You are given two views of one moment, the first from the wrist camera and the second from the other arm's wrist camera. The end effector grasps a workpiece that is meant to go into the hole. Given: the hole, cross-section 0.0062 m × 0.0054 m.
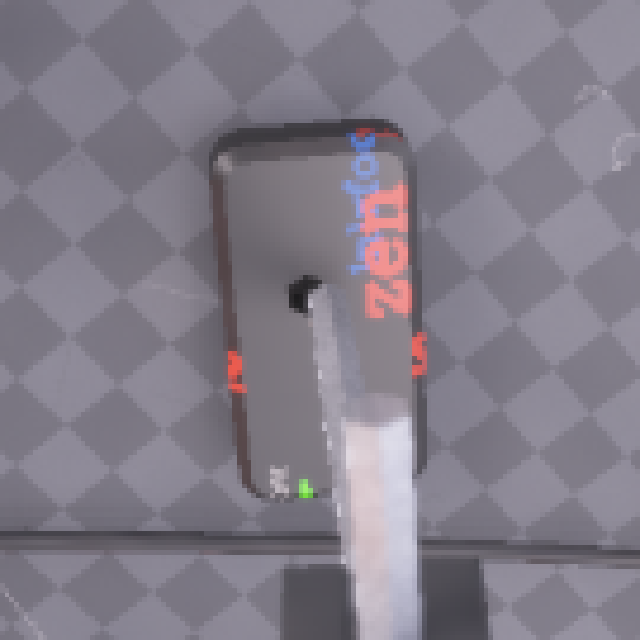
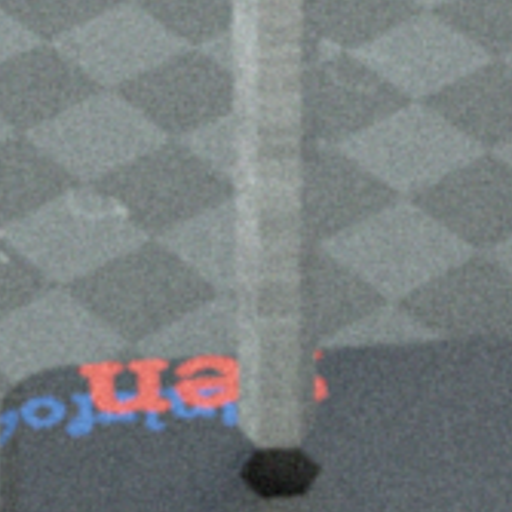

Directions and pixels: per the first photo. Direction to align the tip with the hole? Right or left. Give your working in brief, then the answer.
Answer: Tip at [327, 301], hole at [308, 296]
Gap along the axis ≈ 2.4 mm
Pushed straight in, it lands at [325, 294]
Its miss has a component of 17.1 px right
Scale that way ≈ 7.54 px/mm
Offset = 17.1 / 7.54 = 2.3 mm
So: Left
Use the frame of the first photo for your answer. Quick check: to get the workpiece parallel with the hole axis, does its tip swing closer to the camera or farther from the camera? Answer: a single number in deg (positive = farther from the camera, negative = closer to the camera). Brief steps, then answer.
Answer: If it were straight, the workpiece would be seen about 24° from end-on
It's seen about 25° from end-on
Its tail end leans 25 - 24 = 1° farther from the camera, so its tip points closer to the camera
So: 1
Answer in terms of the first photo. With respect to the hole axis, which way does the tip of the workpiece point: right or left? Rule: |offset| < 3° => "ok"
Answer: ok
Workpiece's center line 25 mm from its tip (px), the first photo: [342, 391]
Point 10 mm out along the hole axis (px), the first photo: [314, 326]
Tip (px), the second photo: [276, 427]
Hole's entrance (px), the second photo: [280, 472]
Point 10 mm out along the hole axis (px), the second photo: [275, 370]
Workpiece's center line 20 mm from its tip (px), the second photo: [276, 216]
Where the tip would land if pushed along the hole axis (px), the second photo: [277, 451]
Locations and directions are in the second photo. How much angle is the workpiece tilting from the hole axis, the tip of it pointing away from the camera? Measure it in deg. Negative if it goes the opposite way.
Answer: 1
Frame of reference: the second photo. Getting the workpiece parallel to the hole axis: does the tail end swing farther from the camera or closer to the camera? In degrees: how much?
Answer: 1° farther
